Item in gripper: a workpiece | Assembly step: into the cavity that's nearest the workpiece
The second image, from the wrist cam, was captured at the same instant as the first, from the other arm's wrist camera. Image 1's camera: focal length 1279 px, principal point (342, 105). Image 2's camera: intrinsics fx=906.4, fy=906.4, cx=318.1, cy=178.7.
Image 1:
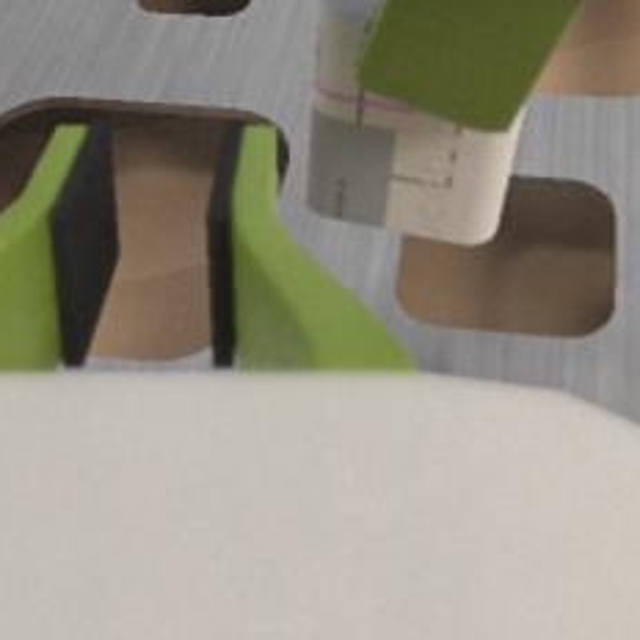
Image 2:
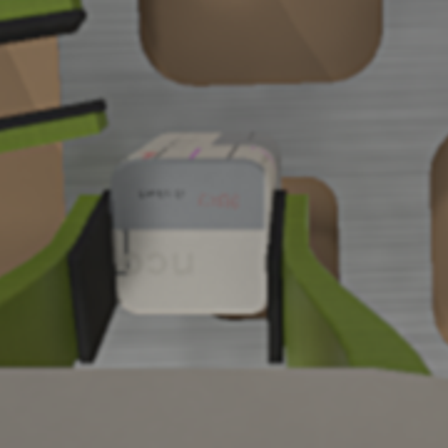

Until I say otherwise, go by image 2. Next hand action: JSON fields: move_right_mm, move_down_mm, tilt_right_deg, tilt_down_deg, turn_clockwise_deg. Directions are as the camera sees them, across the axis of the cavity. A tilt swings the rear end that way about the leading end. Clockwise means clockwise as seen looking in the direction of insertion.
{"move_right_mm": 8.5, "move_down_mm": 11.7, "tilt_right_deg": 2, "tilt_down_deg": -7, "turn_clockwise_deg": -2}
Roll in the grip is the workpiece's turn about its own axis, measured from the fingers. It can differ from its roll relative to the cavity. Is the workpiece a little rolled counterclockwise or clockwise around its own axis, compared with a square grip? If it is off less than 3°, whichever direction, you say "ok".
ok
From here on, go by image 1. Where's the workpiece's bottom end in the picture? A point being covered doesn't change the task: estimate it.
(409, 163)
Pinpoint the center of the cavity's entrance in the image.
(507, 248)
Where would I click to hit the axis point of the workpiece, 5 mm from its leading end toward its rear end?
(413, 134)
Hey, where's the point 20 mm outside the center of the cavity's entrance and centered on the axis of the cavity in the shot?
(512, 139)
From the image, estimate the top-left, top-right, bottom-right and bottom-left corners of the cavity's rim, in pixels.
(414, 167), (616, 182), (615, 343), (387, 321)
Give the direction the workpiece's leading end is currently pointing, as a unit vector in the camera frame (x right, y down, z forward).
[-0.07, 0.72, 0.69]
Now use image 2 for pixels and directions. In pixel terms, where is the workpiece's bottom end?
(216, 197)
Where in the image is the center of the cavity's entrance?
(268, 248)
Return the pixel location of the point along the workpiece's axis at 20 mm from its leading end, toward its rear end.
(201, 221)
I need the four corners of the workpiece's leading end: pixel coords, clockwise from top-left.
(152, 136), (277, 136), (278, 257), (156, 257)
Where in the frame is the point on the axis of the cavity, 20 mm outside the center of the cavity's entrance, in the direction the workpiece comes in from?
(264, 261)
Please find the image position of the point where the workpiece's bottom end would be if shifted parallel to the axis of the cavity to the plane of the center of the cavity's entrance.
(226, 190)
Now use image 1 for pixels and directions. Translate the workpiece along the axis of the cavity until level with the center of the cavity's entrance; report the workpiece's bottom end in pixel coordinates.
(412, 286)
